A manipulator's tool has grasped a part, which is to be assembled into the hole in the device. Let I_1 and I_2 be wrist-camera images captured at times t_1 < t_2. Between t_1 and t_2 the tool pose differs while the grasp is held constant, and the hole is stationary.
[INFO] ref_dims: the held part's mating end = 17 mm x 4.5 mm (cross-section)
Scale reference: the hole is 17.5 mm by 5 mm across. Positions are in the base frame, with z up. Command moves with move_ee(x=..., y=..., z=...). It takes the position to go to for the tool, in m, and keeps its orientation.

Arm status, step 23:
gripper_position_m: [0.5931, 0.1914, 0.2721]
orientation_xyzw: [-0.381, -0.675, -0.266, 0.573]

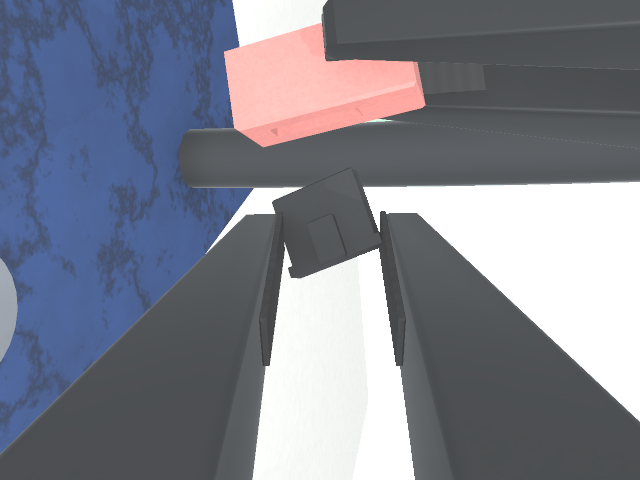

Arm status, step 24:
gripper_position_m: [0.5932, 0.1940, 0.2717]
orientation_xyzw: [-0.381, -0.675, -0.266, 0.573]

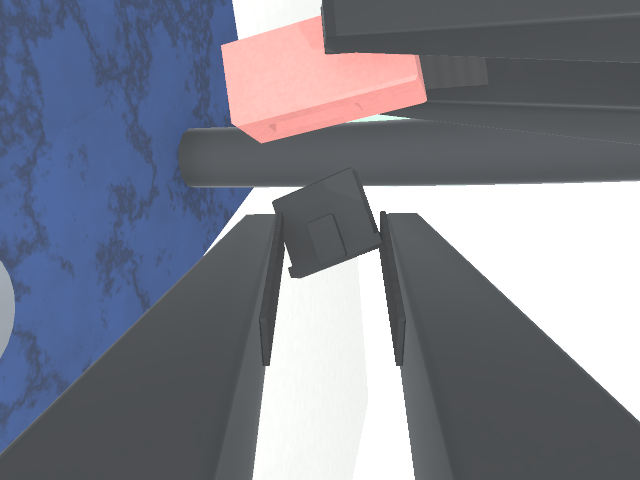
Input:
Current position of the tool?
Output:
[0.5932, 0.1940, 0.2717]
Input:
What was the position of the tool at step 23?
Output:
[0.5931, 0.1914, 0.2721]
